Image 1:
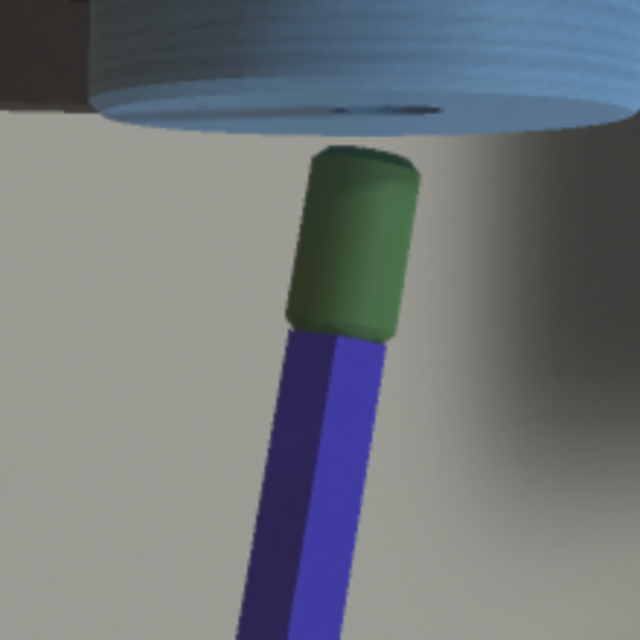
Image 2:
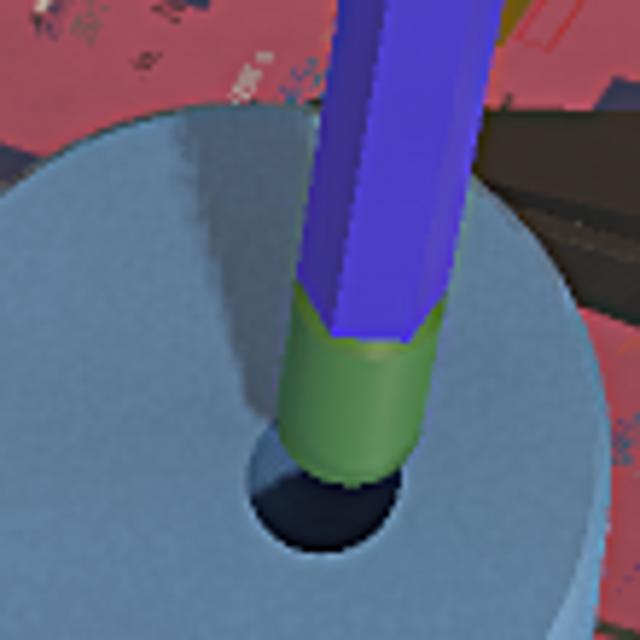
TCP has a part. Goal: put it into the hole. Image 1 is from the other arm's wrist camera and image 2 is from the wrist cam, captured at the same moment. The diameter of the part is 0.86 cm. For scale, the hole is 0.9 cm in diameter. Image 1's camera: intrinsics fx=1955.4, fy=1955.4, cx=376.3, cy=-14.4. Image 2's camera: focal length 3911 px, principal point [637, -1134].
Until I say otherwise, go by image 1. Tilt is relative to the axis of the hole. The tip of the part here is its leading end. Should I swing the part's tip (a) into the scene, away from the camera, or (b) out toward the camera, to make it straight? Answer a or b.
b
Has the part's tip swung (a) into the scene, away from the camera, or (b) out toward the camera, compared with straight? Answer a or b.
a
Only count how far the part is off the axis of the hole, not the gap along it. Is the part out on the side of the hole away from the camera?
No
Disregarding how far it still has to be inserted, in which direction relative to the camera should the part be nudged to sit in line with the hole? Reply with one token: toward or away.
away
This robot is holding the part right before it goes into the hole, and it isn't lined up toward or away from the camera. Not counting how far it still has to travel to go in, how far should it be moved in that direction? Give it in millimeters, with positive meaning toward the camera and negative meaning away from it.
-1.3 mm
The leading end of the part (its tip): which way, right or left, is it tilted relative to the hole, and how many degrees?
Right, 9°
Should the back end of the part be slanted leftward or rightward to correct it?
It should be slanted rightward.
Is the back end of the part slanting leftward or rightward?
It slants leftward.
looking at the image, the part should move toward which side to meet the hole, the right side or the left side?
the right side
